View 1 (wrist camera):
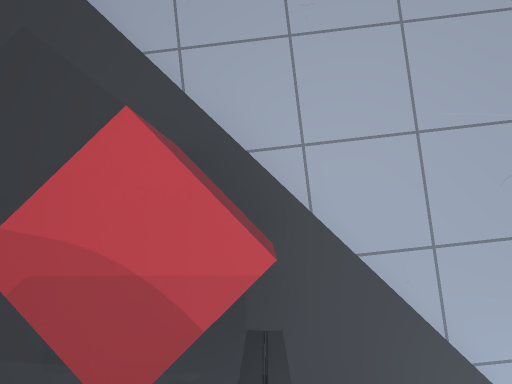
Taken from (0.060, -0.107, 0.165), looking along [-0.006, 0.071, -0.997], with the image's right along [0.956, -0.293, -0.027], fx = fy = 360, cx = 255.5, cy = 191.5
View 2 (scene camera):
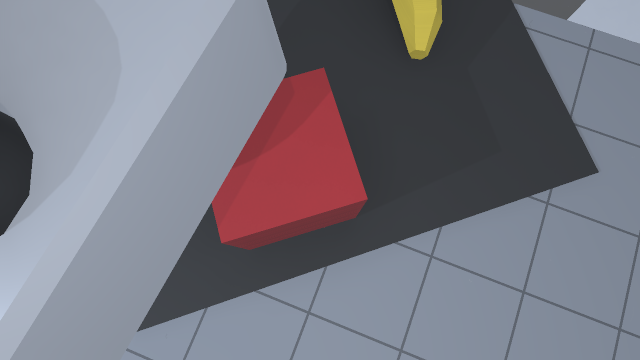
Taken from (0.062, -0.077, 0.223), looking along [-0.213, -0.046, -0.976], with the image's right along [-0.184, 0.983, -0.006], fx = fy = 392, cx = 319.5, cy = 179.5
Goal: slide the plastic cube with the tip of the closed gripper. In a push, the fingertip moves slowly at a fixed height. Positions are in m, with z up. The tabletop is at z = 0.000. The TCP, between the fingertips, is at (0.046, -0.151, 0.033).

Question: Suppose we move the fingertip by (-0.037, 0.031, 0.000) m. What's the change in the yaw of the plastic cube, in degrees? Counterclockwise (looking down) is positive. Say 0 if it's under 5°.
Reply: -30
